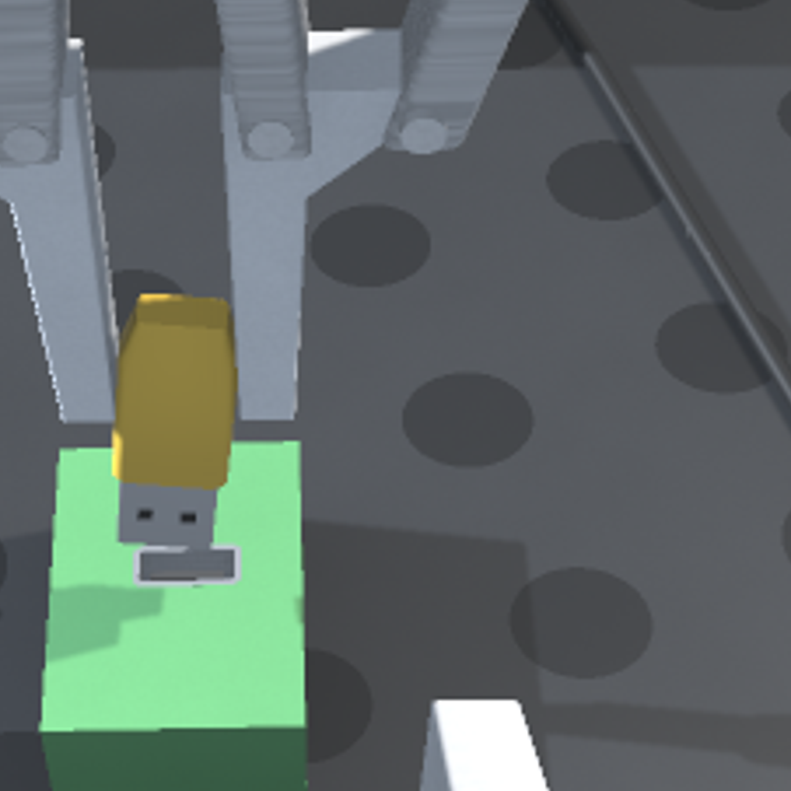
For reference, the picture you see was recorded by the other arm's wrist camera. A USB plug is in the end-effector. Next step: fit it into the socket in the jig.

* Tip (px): (165,535)
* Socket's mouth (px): (187,565)
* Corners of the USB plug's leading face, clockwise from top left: (119,518), (213,526), (211,551), (116,544)
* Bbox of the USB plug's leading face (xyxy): [116, 518, 213, 551]
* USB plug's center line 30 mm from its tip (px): (179,356)
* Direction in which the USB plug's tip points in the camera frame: [-0.03, 0.66, 0.75]
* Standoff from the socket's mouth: 10.9 mm
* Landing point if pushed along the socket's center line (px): (170,588)
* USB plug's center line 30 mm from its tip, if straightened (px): (147,368)
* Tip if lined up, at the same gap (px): (182,511)
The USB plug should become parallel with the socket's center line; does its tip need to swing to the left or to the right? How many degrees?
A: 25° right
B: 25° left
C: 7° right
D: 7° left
C
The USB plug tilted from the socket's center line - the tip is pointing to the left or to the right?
Left
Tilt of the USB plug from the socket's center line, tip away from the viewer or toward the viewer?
Toward
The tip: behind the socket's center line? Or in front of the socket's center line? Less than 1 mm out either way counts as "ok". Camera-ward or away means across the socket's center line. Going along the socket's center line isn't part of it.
In front
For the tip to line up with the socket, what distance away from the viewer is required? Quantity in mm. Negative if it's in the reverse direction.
3.6
